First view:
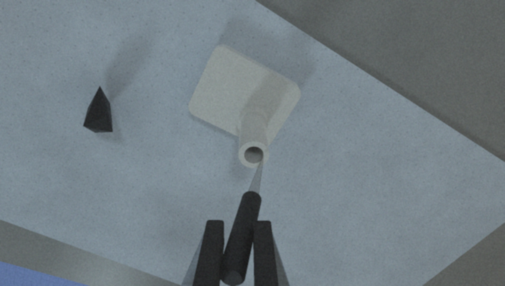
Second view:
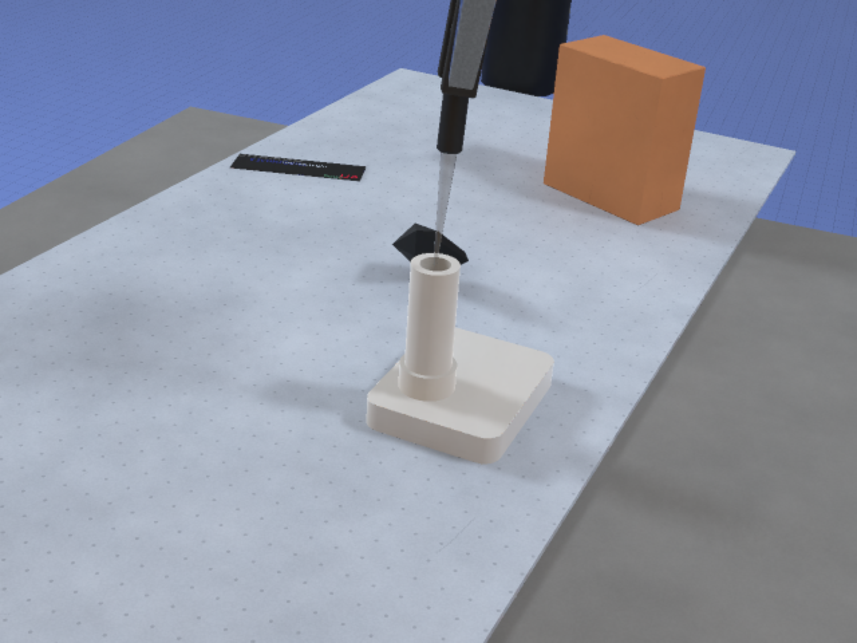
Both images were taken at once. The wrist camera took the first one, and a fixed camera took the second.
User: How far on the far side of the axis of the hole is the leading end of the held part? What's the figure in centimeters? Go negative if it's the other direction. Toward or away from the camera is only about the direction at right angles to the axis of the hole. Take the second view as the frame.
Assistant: -0.5

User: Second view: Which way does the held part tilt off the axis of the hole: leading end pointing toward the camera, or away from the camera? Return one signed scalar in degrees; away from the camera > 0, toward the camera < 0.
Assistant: -10

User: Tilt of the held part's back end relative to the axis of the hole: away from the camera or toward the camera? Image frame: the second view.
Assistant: away

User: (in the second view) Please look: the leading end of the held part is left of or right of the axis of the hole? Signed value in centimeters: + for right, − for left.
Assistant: 0.0

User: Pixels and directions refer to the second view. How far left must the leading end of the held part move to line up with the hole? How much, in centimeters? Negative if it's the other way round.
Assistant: 0.0
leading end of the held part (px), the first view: [262, 157]
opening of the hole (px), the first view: [253, 155]
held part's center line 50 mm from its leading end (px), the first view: [249, 207]
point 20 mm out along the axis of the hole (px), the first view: [254, 173]
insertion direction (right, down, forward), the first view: [0.00, -0.46, 0.89]
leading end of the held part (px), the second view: [434, 265]
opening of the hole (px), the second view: [435, 264]
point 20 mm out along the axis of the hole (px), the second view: [439, 215]
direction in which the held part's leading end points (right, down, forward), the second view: [-0.12, 0.94, 0.33]
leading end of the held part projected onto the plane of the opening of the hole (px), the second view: [434, 270]
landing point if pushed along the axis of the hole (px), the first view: [262, 156]

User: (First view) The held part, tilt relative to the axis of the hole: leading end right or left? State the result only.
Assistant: right
